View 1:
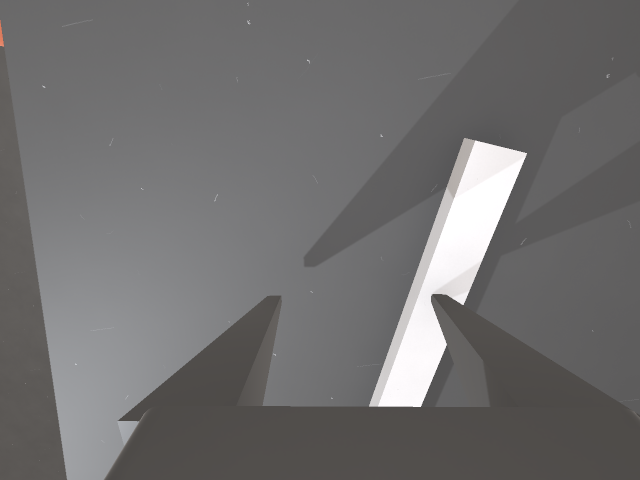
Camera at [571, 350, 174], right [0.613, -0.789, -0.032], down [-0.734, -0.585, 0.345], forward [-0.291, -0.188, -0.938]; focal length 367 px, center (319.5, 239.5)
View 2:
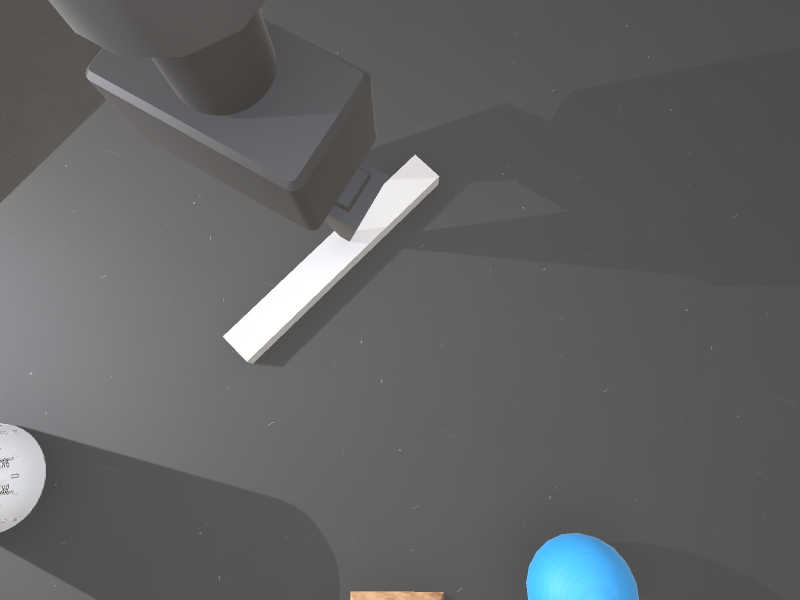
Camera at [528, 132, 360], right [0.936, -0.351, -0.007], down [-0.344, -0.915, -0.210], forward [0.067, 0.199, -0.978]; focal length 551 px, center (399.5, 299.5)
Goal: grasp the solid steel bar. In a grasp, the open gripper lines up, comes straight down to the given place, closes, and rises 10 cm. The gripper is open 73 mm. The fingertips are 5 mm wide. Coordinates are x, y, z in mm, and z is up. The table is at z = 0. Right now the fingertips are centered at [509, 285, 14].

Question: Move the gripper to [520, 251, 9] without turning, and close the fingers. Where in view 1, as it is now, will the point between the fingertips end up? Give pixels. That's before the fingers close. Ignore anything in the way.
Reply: [420, 315]

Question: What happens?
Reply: It's held firmly, and lifts cleanly.
